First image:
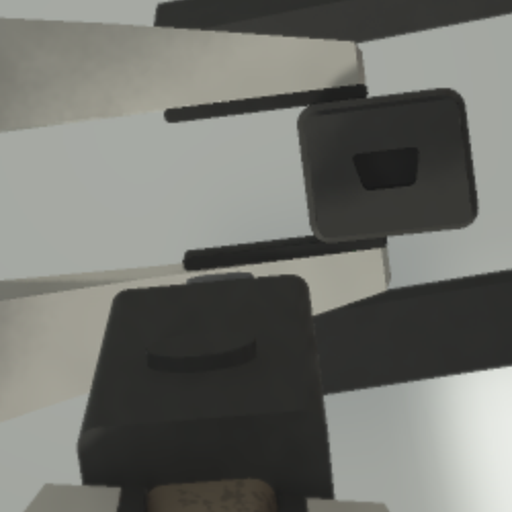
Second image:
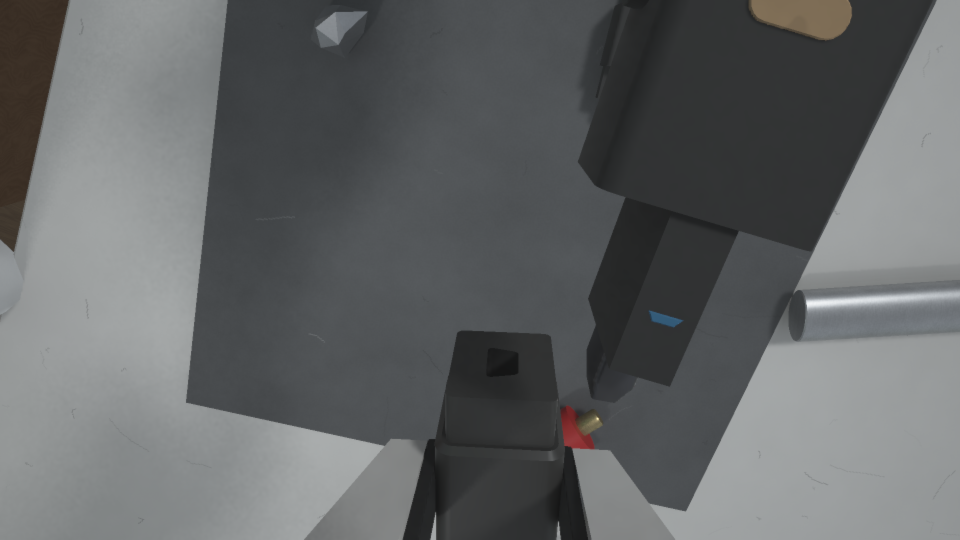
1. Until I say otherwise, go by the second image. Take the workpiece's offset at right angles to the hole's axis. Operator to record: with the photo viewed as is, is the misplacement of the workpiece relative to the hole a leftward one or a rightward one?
Rightward
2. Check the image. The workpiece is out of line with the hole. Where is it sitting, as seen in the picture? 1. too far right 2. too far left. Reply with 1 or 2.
1
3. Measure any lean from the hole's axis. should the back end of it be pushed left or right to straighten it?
left
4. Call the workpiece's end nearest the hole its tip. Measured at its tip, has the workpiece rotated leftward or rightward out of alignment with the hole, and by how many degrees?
Leftward, 14°
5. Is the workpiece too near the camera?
Yes
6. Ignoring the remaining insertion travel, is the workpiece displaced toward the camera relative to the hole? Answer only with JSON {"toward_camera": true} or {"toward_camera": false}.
{"toward_camera": true}
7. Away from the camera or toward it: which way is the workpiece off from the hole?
toward
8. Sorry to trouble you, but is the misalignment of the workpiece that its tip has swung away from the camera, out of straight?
No
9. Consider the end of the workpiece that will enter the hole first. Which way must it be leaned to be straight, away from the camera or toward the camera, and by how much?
Away from the camera, 6°
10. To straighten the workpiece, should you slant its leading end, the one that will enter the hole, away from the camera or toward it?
away
